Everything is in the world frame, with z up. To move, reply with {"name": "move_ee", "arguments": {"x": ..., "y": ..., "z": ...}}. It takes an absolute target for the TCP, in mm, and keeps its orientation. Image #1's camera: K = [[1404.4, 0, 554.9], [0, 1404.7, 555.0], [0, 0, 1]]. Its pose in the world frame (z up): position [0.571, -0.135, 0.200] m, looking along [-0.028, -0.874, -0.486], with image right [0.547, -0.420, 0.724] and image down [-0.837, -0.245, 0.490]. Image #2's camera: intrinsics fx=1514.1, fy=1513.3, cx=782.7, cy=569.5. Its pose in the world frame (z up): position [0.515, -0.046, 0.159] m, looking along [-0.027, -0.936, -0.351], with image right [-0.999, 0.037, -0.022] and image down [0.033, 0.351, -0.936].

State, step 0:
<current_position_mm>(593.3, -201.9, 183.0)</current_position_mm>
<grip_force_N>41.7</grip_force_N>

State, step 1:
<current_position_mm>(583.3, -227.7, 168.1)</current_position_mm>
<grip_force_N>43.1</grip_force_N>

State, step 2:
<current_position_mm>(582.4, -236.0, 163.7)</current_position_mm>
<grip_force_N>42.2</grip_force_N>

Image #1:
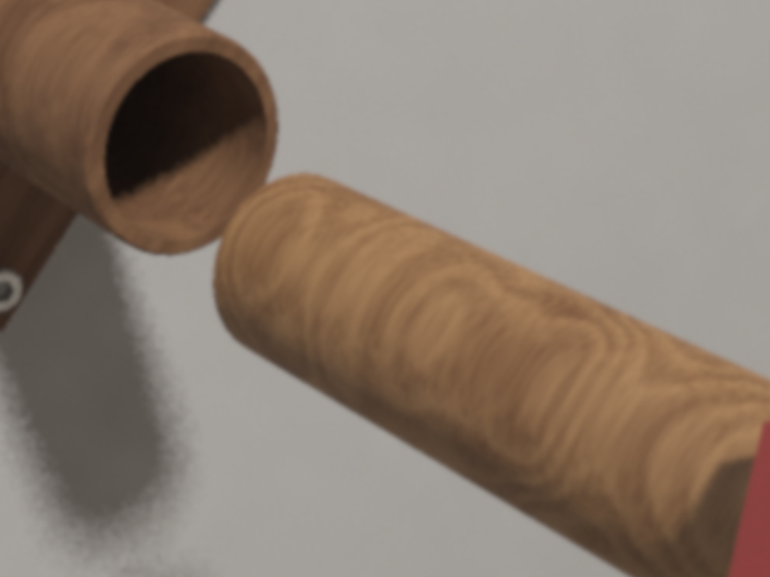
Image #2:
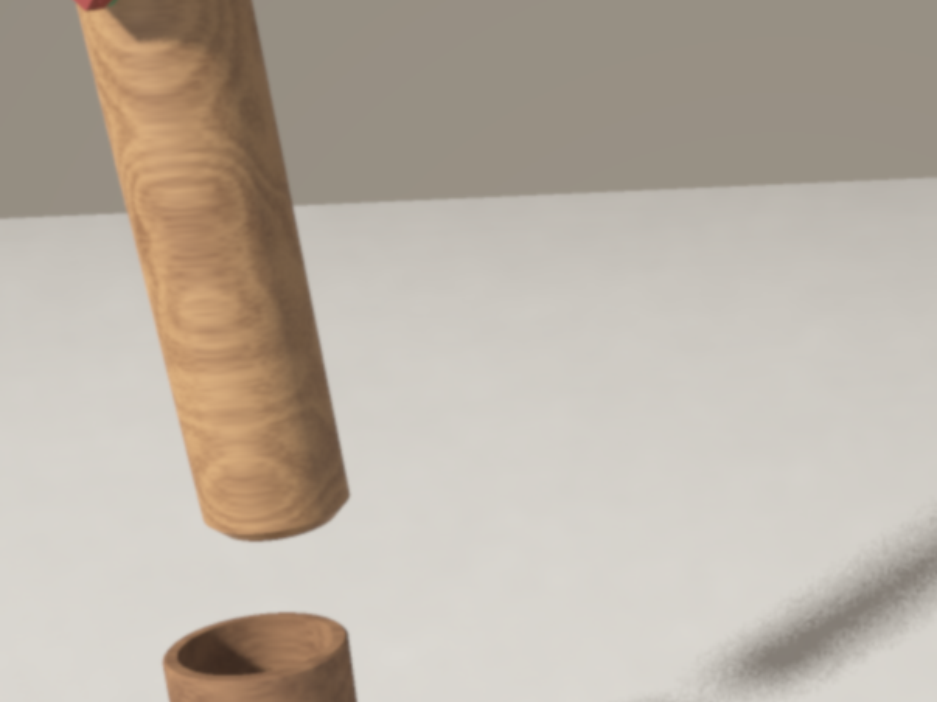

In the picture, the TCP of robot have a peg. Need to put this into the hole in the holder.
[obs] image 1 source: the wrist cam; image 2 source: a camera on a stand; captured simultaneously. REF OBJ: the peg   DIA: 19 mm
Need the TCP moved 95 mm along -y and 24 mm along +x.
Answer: {"name": "move_ee", "arguments": {"x": 606.4, "y": -331.0, "z": 163.7}}
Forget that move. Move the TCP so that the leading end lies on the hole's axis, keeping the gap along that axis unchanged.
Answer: {"name": "move_ee", "arguments": {"x": 587.2, "y": -233.3, "z": 163.7}}
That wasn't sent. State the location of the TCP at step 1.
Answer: (583.3, -227.7, 168.1)
